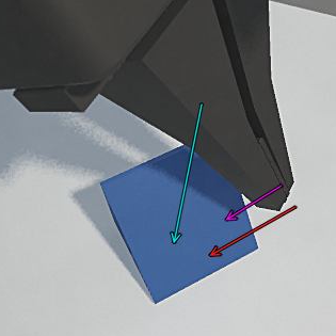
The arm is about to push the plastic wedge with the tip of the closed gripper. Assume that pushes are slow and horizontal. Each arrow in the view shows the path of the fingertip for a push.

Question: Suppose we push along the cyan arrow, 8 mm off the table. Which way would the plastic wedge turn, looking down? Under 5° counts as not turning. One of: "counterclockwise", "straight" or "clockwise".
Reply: clockwise
